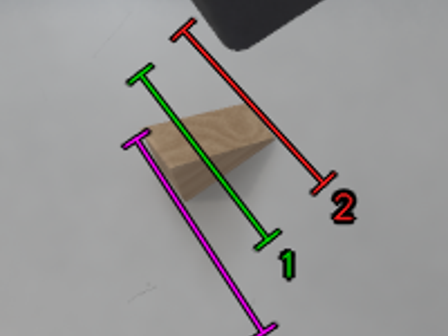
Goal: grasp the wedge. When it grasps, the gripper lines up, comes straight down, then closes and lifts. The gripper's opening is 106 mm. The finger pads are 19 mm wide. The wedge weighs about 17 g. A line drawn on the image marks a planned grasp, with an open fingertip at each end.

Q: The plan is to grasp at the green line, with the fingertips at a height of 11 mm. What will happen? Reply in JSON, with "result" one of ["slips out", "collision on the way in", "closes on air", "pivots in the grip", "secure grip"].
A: {"result": "secure grip"}
